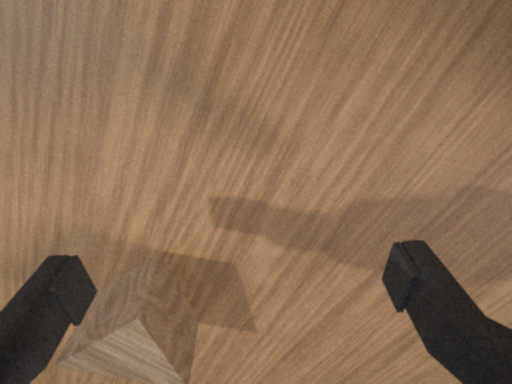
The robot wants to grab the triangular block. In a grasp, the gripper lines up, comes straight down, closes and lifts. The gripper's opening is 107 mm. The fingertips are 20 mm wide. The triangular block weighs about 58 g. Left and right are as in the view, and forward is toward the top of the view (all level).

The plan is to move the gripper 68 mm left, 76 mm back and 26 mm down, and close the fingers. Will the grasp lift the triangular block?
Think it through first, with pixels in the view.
Open fingertips: [33, 327] and [218, 320]
Their height above the table: 24 mm
Way in: clear.
The fingers overlap it by 19 mm from their tips.
Width at the pads: 61 mm
Once gripped, the pads press on it about 5° from head-on.
Weight: about 58 g
Center of mass: [141, 323], 9 mm horizontally from the middle of where it's gripped
The pads can hold that.
Answer: Yes

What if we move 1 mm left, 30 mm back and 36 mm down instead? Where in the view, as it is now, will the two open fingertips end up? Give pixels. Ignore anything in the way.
[138, 257] and [342, 248]

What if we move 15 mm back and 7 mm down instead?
[110, 284] and [370, 273]
